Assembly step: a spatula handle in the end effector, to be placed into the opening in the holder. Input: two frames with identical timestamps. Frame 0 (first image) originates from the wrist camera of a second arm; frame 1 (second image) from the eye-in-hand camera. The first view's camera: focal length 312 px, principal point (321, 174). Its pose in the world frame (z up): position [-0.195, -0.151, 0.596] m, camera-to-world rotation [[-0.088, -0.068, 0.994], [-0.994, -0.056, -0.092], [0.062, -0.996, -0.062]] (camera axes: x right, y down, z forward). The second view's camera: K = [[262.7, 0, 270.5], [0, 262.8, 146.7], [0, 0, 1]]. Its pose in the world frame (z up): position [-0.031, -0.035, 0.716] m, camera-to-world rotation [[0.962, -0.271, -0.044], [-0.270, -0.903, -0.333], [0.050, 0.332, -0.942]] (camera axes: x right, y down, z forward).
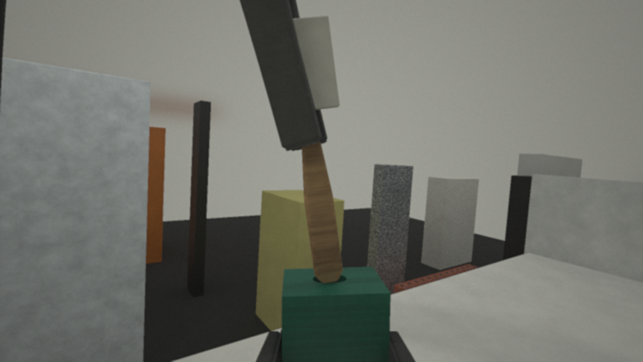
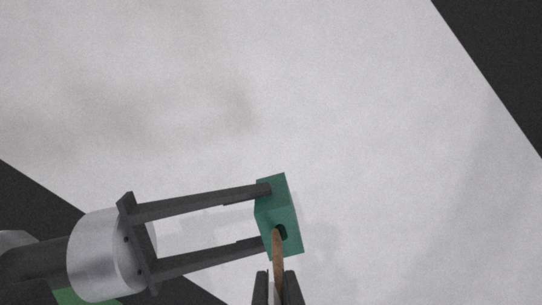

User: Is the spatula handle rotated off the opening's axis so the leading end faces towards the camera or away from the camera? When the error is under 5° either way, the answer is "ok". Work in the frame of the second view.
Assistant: Away
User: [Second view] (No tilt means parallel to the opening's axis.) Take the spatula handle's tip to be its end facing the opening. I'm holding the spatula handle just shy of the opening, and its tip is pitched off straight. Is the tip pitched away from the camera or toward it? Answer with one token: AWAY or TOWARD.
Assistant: AWAY
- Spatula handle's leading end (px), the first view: (329, 280)
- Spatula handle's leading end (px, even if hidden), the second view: (276, 233)
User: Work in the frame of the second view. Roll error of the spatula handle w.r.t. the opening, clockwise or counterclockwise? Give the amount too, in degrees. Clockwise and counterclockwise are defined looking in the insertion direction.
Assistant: 2.2° counterclockwise
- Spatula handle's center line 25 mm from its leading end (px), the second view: (277, 250)
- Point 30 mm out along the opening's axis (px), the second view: (283, 257)
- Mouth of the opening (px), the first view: (329, 278)
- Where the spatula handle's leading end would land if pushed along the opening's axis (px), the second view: (276, 233)
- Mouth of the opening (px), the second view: (281, 232)
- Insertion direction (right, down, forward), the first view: [-0.01, 1.00, 0.08]
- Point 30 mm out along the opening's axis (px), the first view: (330, 216)
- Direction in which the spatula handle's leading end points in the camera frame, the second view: [0.00, -0.15, 0.99]
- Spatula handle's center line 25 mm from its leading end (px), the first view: (322, 228)
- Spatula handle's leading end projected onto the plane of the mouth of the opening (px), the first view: (329, 282)
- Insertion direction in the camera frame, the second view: [-0.03, -0.28, 0.96]
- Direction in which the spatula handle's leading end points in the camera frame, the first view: [0.13, 0.99, 0.07]
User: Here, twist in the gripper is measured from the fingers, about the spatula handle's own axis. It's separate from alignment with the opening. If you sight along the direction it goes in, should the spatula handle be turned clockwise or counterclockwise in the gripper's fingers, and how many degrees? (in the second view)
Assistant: Clockwise, 17.8 degrees
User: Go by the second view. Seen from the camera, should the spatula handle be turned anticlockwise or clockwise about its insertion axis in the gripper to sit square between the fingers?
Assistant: Clockwise
